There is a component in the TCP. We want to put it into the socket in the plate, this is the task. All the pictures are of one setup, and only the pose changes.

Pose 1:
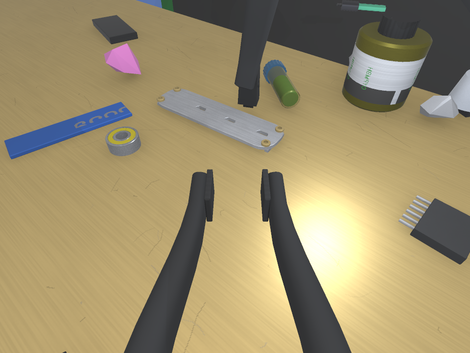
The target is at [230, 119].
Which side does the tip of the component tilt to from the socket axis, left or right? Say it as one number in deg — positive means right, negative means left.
0
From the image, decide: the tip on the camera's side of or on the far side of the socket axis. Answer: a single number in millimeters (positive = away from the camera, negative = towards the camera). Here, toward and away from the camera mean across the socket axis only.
19.5
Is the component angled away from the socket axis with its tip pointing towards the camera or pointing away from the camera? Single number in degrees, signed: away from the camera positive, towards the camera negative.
0
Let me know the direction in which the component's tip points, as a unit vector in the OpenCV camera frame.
[-0.01, 0.71, 0.71]

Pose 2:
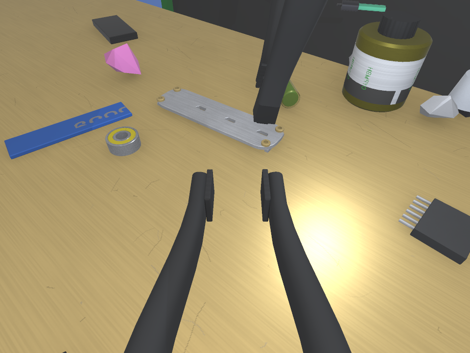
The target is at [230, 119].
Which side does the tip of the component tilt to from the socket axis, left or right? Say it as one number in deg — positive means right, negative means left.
-9
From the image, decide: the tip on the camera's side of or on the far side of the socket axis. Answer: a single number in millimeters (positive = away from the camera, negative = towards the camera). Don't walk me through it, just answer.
-15.0
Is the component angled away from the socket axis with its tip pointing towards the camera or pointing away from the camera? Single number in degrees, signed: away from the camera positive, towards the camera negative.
6
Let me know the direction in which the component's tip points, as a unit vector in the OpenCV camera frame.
[-0.16, 0.62, 0.77]

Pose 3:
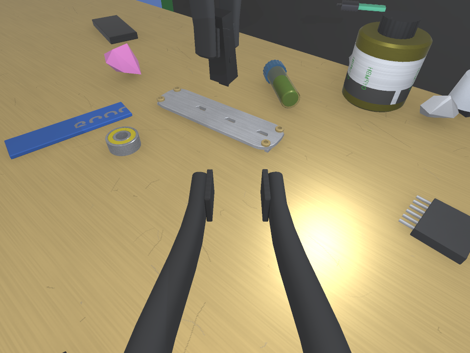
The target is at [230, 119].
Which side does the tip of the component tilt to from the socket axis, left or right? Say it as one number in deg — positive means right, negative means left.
3
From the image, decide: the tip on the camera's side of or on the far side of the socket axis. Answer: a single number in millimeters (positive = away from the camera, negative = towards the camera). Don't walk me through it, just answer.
3.4
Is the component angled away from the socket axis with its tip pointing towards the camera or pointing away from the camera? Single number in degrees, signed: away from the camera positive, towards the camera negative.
5
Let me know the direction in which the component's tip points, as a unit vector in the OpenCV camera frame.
[0.05, 0.64, 0.76]

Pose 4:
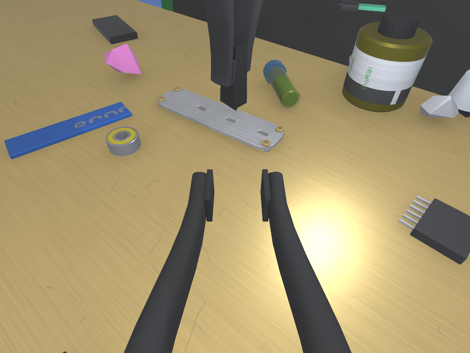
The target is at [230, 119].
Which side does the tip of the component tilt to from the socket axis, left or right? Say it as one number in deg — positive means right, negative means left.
-1
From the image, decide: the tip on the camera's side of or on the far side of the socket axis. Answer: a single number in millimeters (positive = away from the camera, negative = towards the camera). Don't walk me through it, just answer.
-2.1
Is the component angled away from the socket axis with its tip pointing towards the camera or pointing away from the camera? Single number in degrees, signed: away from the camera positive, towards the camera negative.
1
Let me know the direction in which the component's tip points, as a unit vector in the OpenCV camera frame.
[-0.02, 0.69, 0.72]

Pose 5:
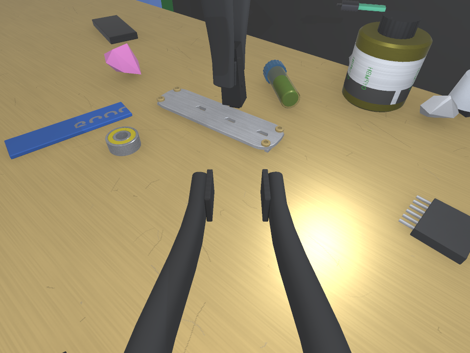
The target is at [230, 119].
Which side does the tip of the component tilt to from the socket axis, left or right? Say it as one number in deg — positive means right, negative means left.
4
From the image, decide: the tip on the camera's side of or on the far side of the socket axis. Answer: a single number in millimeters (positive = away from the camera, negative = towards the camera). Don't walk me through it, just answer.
4.9
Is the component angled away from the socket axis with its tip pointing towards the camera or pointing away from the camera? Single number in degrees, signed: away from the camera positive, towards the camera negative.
4
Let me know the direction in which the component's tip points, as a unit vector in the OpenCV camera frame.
[0.07, 0.65, 0.75]

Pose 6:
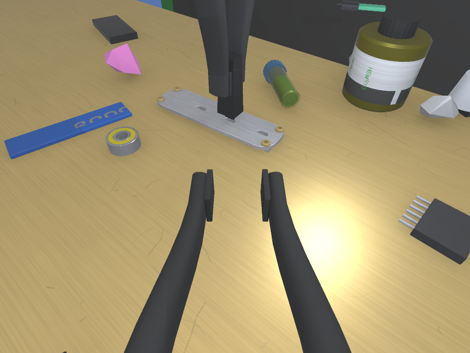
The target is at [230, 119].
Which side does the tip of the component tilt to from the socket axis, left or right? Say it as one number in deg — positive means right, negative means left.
0
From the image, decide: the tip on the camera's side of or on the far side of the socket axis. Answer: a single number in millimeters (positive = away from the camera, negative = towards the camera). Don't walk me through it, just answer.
0.0
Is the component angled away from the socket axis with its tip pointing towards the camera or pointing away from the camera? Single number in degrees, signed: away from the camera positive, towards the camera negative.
0
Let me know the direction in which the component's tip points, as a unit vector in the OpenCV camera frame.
[-0.01, 0.71, 0.71]

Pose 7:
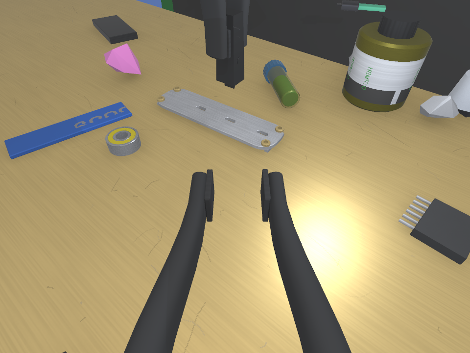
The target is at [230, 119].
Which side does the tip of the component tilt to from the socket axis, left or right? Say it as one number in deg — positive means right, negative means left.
0
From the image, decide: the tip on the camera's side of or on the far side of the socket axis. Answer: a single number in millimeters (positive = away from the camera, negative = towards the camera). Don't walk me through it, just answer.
0.0
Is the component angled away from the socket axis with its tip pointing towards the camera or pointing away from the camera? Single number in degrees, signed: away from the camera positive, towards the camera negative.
0
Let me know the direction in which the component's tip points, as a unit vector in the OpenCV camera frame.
[-0.01, 0.71, 0.71]

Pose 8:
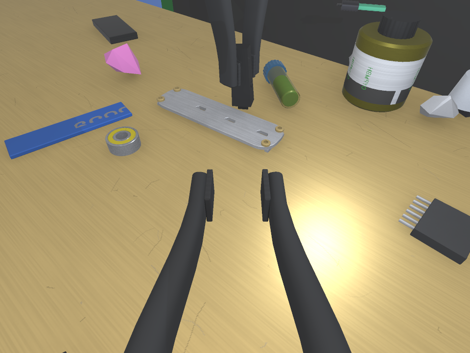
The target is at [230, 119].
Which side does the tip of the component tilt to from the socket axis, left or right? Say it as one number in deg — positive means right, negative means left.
4
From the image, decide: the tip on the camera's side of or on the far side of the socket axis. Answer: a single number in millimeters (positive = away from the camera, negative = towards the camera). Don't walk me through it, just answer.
14.5
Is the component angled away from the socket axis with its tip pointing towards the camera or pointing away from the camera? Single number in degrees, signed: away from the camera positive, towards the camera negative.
-4
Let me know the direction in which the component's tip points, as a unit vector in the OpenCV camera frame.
[0.06, 0.75, 0.66]
